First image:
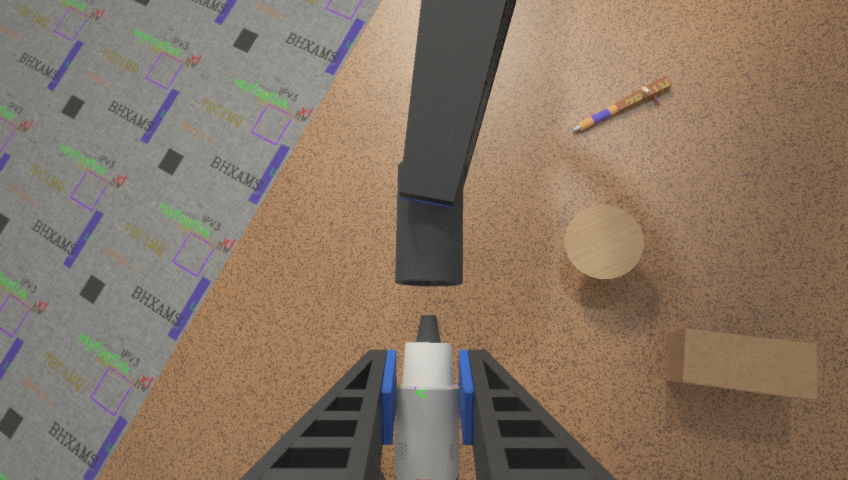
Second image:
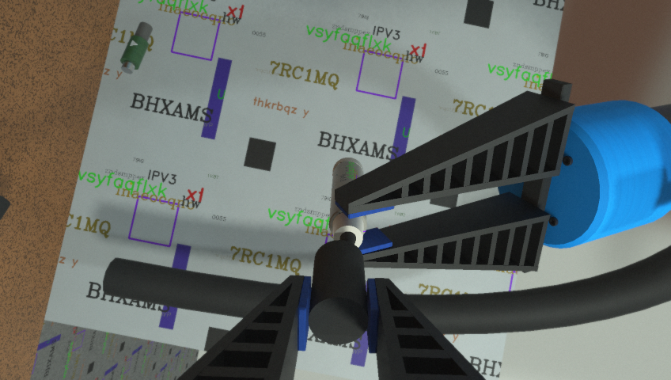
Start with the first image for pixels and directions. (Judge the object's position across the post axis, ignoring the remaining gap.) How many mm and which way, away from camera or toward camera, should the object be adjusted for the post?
3.5 mm toward the camera.

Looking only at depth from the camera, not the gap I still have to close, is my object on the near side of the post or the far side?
It's on the far side.

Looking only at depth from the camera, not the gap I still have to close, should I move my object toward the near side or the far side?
Toward the near side.
